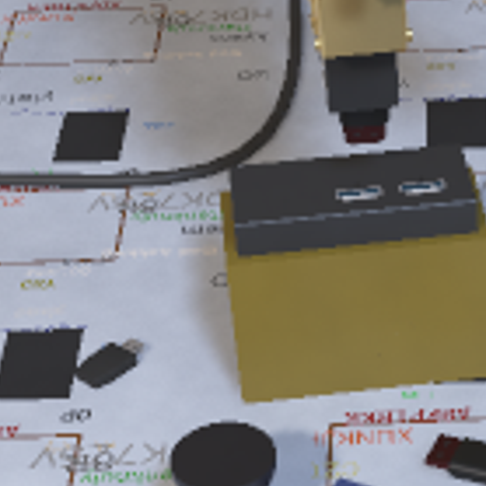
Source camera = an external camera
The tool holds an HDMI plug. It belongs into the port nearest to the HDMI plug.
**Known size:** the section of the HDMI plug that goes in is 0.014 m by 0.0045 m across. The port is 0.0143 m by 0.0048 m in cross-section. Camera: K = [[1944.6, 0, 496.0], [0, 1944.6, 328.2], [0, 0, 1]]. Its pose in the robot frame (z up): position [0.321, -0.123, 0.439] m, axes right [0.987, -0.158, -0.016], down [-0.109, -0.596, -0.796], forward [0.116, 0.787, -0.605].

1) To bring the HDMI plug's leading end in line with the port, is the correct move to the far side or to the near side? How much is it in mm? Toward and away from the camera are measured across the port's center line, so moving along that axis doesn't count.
2.4 mm to the near side
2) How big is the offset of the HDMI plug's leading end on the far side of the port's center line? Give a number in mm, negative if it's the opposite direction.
2.4
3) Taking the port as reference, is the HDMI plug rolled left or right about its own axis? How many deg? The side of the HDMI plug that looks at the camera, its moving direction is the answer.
Unclear from this view: probably between 13.0° left and 23.0° right. A closer look or another angle would help.
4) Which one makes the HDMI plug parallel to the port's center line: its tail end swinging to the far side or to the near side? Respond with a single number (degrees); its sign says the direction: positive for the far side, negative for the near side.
11.4
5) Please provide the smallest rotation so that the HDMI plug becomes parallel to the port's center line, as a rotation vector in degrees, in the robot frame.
[-11, -1, 0]
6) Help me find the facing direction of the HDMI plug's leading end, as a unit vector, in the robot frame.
[-0.02, 0.20, -0.98]
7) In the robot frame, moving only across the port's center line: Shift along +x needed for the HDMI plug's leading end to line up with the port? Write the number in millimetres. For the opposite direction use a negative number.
-3.4
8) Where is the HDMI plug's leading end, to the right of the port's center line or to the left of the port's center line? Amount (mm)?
3.3 mm right
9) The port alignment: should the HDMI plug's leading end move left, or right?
Left
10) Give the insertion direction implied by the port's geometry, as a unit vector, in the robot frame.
[0.00, 0.00, -1.00]
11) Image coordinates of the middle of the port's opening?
x=359, y=194
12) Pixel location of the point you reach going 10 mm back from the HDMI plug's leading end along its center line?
x=364, y=117
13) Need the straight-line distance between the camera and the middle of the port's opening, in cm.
66.9 cm
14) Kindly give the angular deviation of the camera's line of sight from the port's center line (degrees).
56.9
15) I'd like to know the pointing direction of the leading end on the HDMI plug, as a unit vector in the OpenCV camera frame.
[-0.04, 0.66, 0.75]
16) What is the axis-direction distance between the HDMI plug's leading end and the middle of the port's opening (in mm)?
20.2
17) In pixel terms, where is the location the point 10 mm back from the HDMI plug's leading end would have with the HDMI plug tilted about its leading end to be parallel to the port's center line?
x=363, y=113
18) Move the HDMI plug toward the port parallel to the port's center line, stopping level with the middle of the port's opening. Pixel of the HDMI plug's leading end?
x=368, y=189
